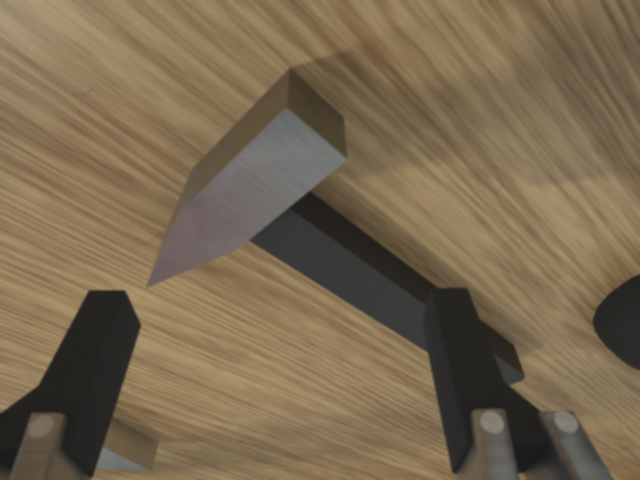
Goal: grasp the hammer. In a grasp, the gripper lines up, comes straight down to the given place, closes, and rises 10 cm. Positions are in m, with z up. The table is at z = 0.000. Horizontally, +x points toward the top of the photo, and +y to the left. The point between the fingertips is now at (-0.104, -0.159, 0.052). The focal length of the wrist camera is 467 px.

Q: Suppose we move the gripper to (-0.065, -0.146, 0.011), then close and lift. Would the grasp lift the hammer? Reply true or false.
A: false

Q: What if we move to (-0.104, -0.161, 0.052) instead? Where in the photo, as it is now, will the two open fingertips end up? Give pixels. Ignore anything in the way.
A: (143, 306) and (434, 304)

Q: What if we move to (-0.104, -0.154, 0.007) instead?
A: (155, 202) and (388, 200)
